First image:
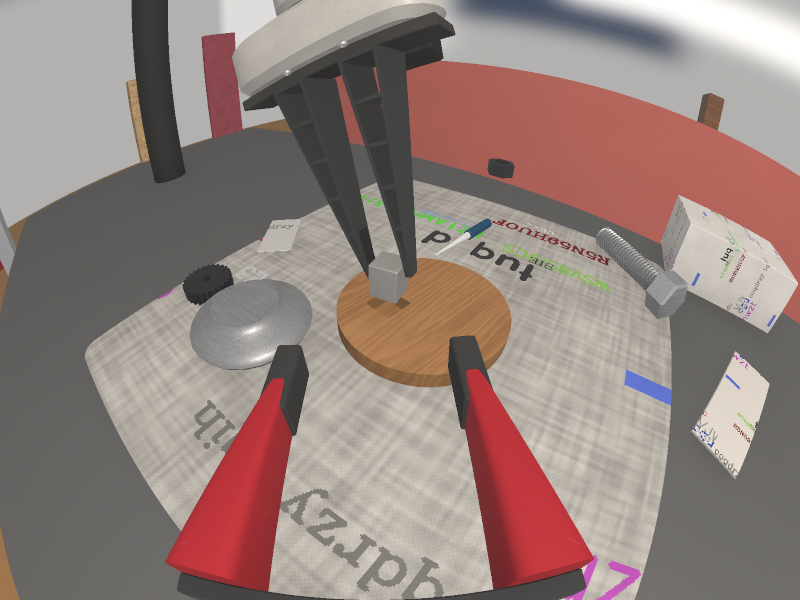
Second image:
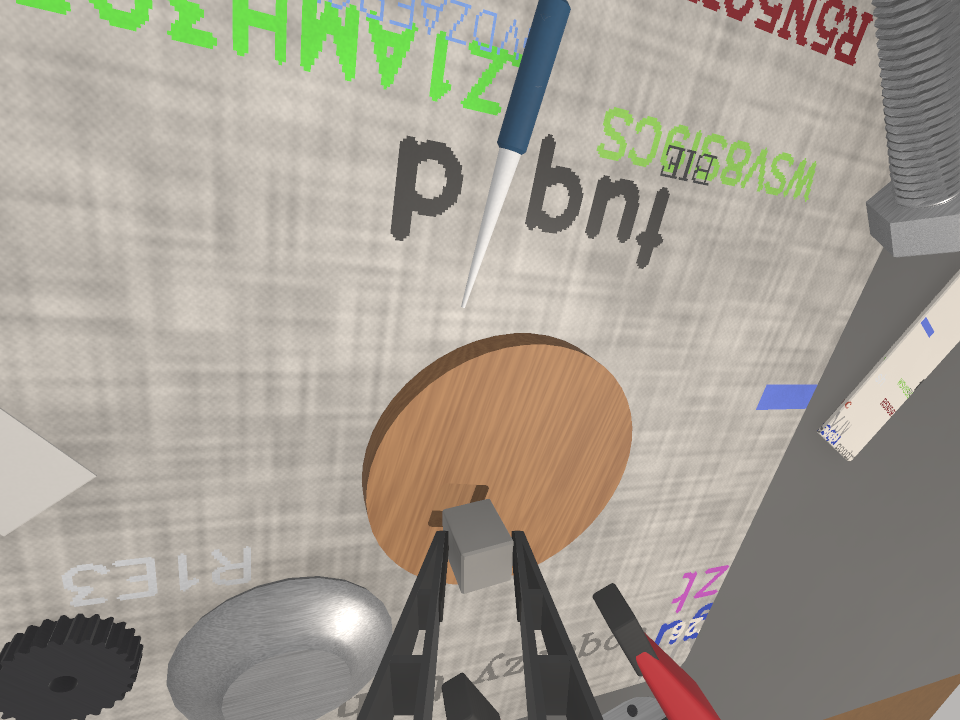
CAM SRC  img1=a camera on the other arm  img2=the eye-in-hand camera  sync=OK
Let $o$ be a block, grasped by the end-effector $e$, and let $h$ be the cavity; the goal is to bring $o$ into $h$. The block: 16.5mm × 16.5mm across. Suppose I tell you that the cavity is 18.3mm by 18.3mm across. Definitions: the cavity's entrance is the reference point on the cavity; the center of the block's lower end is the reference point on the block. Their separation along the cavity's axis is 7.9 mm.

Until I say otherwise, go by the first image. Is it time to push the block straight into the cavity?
Not yet. Twist the block 18.2° clockwise, as seen from its tail end. Then push it straight in.

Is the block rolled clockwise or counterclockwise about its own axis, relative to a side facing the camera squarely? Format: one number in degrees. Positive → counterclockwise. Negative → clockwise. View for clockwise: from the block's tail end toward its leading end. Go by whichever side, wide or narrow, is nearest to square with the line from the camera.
-25.3
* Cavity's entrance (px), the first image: (388, 303)
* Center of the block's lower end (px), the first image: (388, 292)
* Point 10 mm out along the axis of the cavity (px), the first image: (388, 289)
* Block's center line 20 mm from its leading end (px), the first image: (389, 261)
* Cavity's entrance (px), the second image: (458, 505)
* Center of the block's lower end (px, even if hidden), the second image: (466, 521)
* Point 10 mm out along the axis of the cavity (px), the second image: (467, 525)
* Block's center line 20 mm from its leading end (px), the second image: (487, 567)
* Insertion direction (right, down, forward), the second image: [-0.34, -0.41, 0.85]
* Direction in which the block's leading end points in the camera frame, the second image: [-0.34, -0.41, 0.85]
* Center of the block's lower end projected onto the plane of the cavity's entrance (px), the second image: (458, 506)
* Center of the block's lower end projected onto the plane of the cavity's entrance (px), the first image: (388, 303)
